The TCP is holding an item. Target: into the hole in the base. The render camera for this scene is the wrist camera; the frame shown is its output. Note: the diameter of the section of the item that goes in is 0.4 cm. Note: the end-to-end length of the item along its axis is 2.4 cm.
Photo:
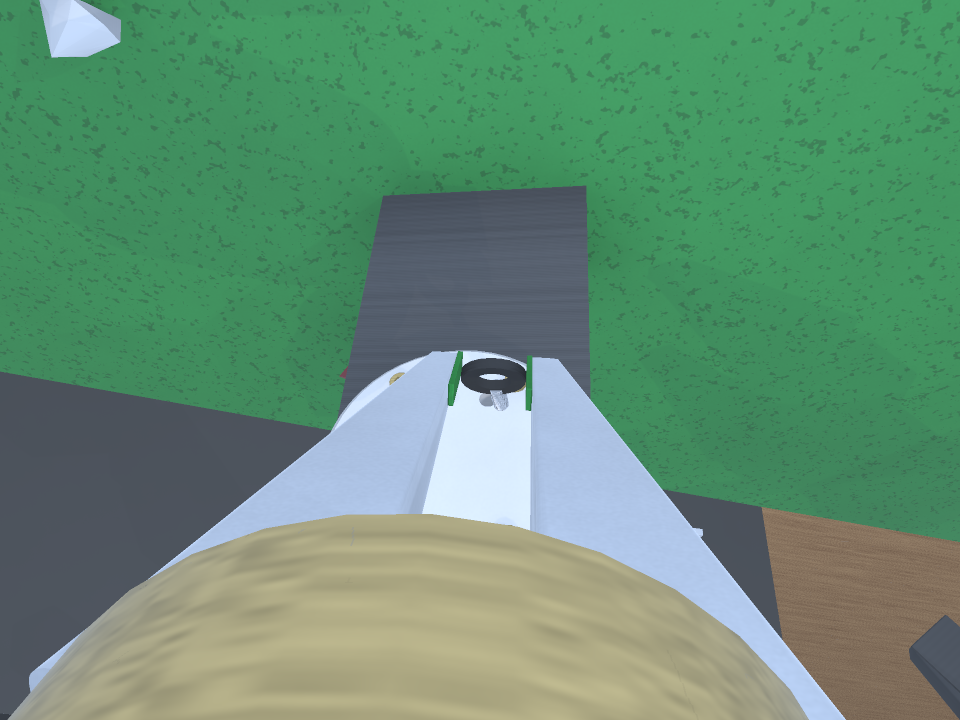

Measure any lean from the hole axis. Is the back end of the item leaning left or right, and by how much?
Left, 2°
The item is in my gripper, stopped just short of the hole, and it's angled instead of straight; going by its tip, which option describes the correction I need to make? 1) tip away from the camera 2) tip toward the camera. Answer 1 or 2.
2
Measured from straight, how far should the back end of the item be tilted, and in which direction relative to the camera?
9°, away from the camera
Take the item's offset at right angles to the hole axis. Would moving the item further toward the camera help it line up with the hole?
No
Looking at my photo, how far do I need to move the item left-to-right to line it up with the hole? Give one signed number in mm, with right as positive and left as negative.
-3.1 mm
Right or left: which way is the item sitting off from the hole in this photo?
right
